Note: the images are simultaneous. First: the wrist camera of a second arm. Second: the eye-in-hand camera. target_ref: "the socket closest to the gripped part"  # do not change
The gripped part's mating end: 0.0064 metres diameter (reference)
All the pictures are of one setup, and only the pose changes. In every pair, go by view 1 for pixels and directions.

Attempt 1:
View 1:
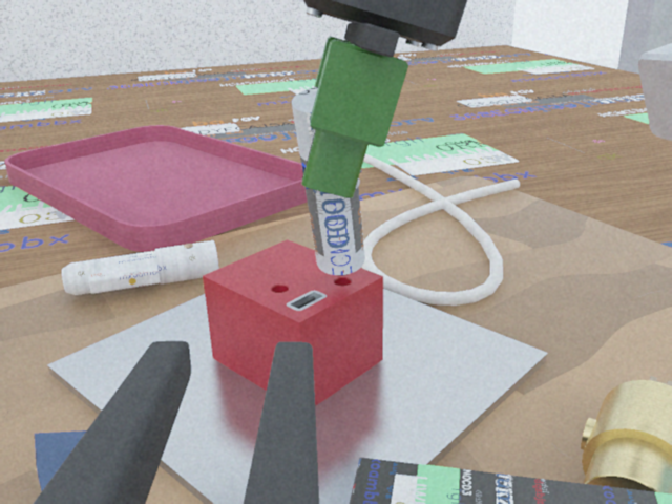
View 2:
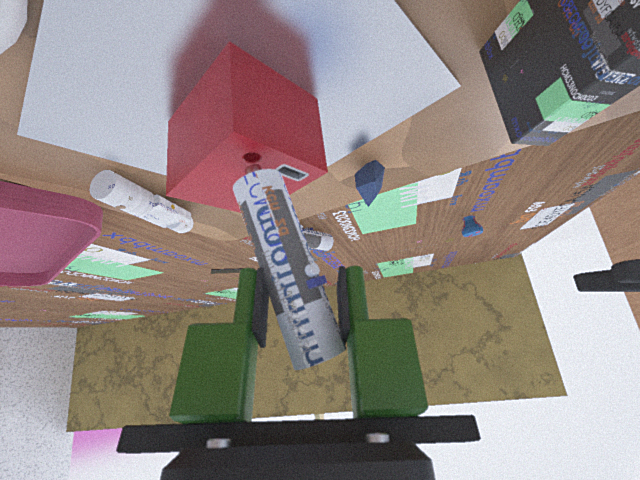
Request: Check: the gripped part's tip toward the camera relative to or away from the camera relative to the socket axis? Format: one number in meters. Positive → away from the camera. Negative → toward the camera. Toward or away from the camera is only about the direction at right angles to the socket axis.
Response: 0.0001
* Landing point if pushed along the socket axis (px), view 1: (342, 281)
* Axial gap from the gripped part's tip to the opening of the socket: 0.0044 m

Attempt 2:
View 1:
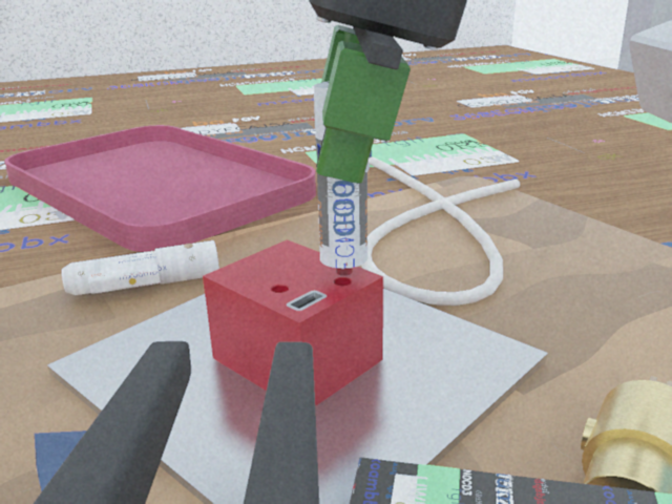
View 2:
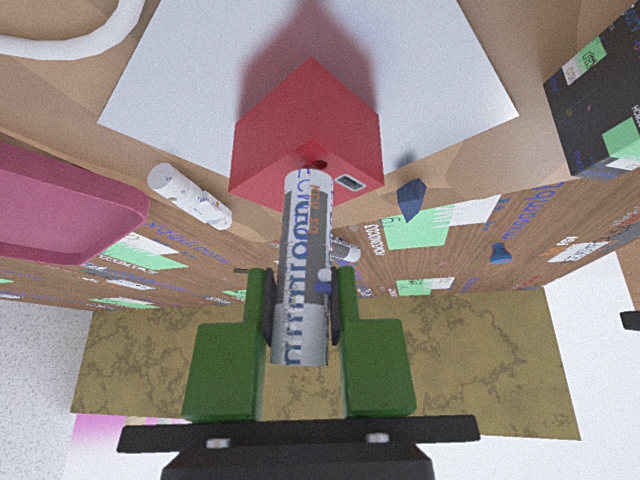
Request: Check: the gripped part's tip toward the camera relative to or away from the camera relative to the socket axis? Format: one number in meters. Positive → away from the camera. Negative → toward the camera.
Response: 0.0036
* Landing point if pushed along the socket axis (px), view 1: (344, 277)
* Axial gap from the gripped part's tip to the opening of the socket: 0.0020 m

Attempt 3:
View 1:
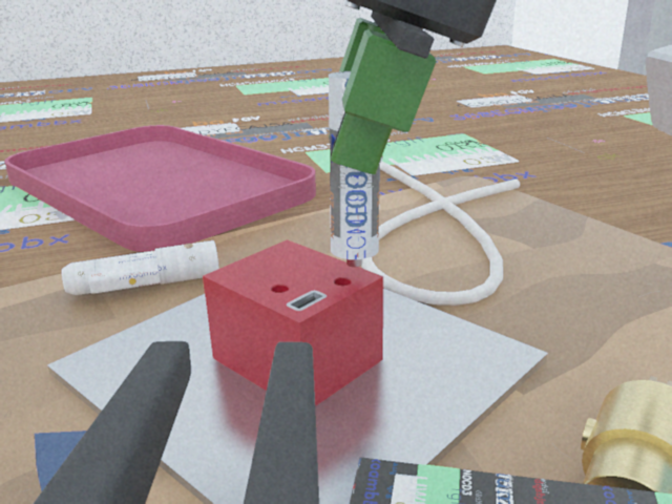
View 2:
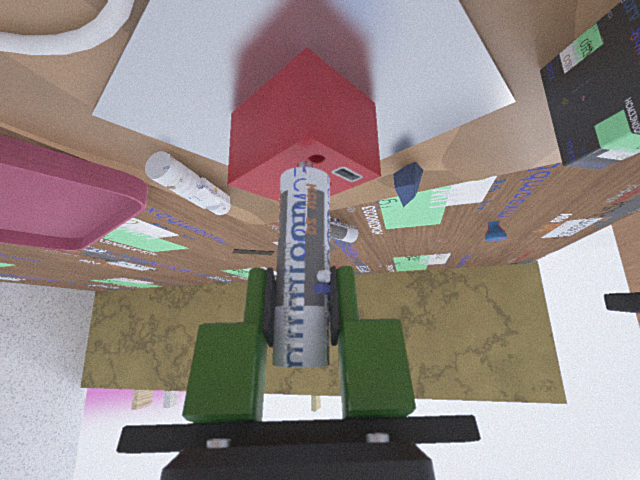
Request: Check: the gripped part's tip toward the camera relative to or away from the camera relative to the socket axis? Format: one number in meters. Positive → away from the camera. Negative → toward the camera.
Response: 0.0046
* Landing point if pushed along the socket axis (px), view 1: (354, 275)
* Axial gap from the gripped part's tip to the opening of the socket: 0.0050 m

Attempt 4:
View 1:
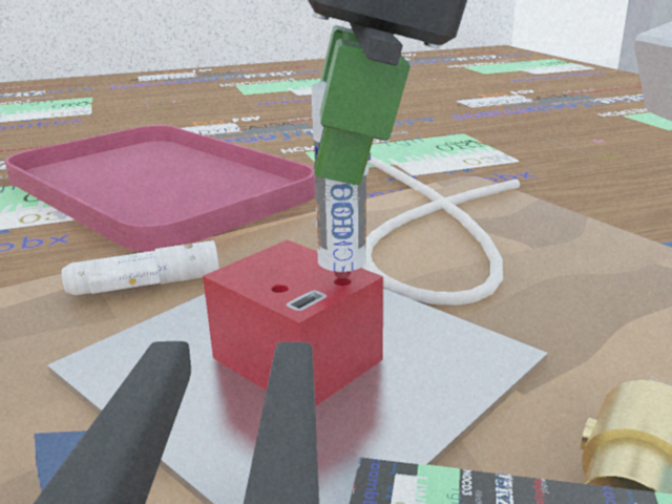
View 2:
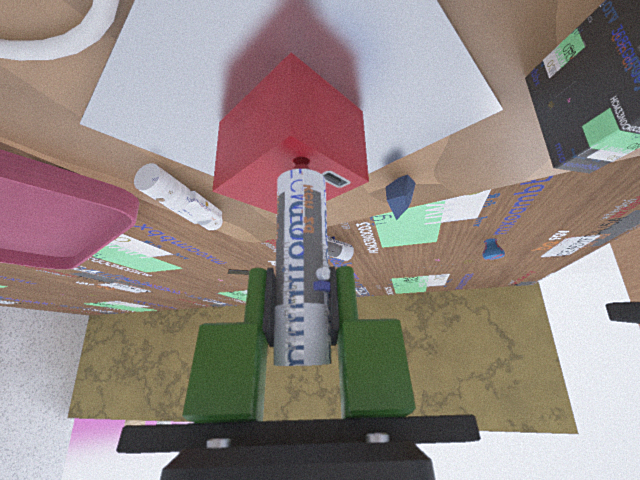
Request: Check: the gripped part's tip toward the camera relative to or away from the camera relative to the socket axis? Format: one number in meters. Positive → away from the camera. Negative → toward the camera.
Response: 0.0000
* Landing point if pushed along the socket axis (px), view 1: (342, 281)
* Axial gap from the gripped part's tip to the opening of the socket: 0.0029 m

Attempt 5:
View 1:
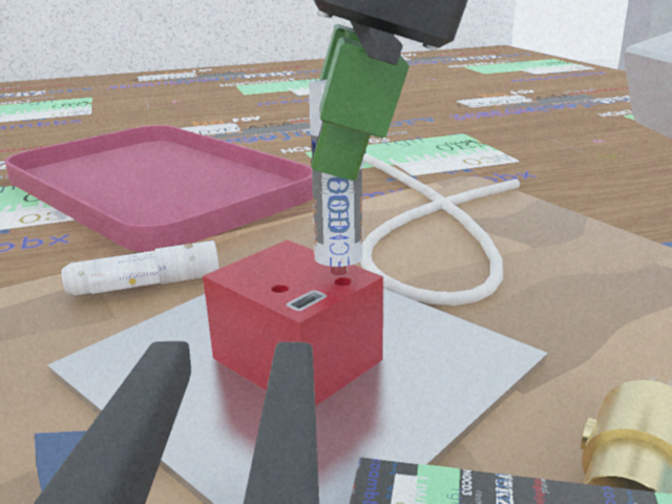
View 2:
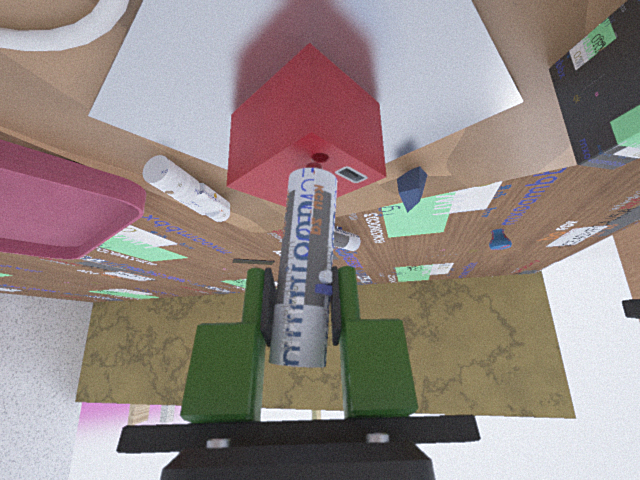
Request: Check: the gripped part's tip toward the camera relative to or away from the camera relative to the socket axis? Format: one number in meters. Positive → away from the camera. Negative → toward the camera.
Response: 0.0021
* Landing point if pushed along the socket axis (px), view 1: (339, 278)
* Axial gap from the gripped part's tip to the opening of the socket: 0.0029 m
